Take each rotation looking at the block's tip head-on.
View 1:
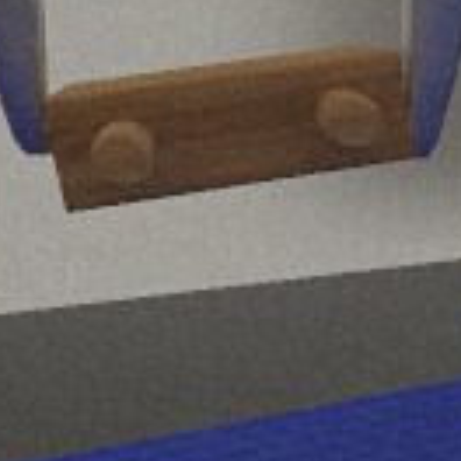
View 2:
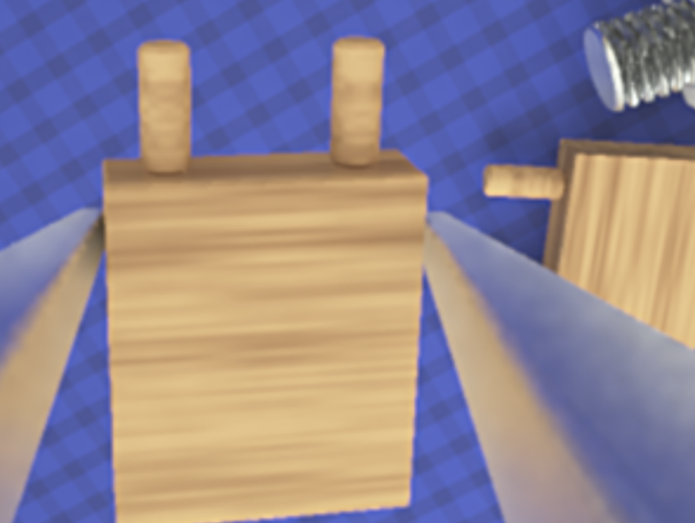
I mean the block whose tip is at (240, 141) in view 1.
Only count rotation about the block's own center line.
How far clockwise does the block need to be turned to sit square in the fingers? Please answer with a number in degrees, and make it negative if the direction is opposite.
9
